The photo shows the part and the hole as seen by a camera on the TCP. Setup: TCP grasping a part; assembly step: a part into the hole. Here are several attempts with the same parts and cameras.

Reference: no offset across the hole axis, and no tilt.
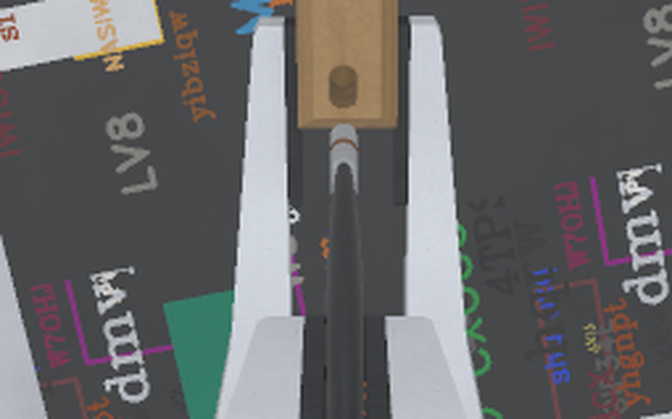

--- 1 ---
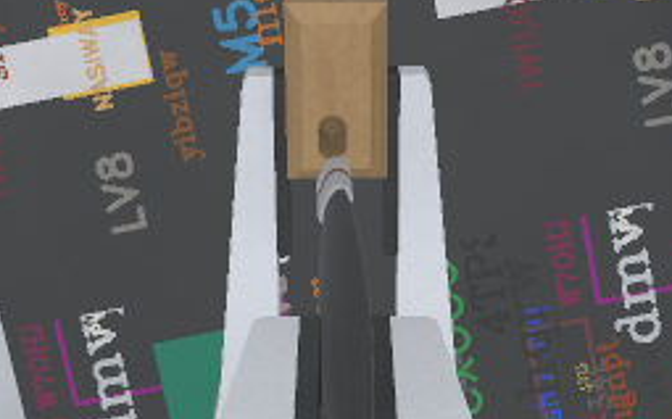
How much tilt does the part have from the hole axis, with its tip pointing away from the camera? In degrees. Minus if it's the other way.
4

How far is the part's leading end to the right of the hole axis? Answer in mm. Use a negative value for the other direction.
0

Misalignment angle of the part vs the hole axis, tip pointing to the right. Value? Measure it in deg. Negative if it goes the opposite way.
-1

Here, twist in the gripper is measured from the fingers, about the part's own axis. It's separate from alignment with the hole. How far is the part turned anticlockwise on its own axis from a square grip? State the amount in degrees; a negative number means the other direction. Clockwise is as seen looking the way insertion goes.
-25

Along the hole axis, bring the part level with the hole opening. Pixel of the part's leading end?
(332, 129)

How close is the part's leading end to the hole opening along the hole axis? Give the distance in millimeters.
16 mm

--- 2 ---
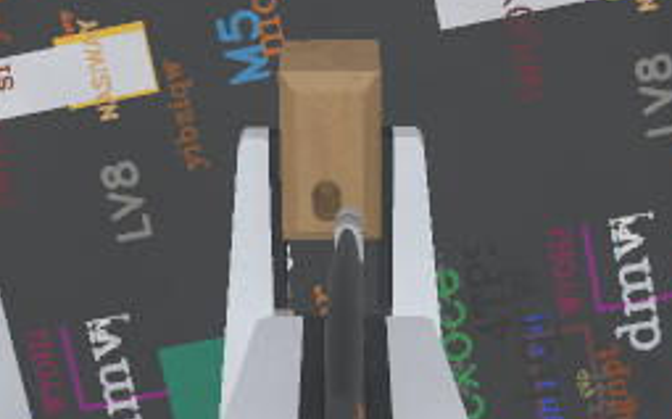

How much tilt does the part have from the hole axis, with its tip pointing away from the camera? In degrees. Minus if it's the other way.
14

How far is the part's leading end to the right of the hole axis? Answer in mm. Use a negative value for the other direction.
3

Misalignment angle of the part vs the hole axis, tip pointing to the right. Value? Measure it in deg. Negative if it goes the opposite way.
1

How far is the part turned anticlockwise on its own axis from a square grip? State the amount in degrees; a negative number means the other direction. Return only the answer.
7

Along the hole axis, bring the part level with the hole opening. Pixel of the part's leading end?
(348, 173)

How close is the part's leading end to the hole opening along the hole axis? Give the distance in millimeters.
17 mm

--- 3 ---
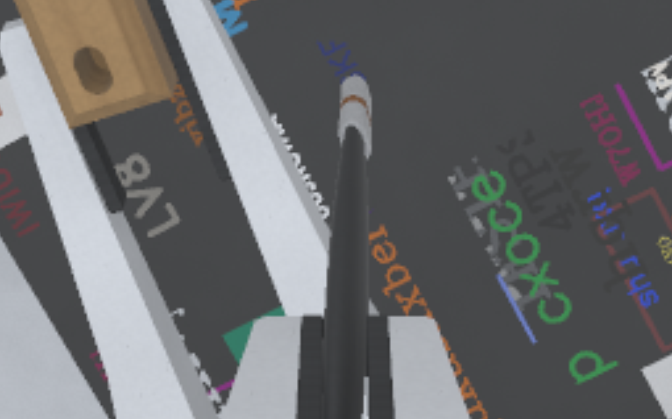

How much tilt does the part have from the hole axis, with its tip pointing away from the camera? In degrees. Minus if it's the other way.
-9

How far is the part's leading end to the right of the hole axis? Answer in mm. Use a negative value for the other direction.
33

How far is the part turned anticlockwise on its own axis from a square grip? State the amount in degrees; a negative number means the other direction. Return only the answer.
14

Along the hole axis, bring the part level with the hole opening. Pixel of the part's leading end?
(357, 87)

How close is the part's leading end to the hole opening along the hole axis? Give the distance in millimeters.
1 mm

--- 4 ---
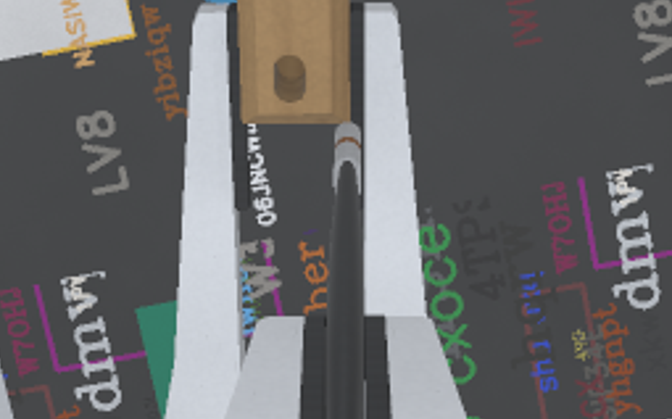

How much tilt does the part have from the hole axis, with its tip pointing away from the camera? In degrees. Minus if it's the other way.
0

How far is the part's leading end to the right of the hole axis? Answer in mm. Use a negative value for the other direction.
8

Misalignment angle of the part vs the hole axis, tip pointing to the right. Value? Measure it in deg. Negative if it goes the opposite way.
1

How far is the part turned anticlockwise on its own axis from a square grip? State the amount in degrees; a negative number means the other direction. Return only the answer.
0

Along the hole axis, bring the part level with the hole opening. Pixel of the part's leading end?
(347, 128)

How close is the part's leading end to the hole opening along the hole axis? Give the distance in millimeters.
4 mm

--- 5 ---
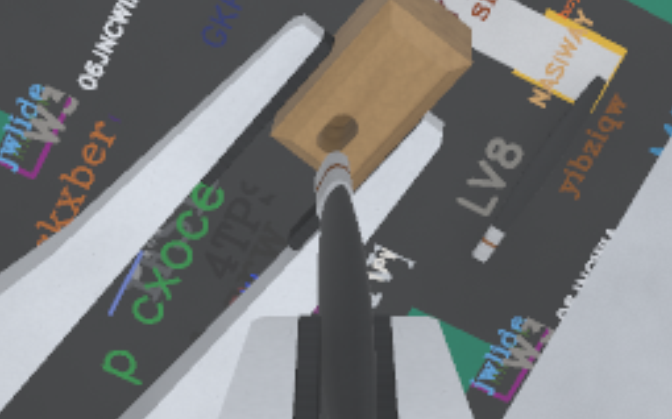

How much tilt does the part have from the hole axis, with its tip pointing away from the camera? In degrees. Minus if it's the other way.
8

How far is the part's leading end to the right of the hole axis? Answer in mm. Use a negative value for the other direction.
0

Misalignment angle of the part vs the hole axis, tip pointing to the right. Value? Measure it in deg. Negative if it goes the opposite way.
-5

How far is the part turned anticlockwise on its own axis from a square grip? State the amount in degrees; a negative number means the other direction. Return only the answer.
-28

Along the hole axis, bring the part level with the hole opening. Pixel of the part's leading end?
(337, 134)

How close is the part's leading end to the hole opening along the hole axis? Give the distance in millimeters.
11 mm
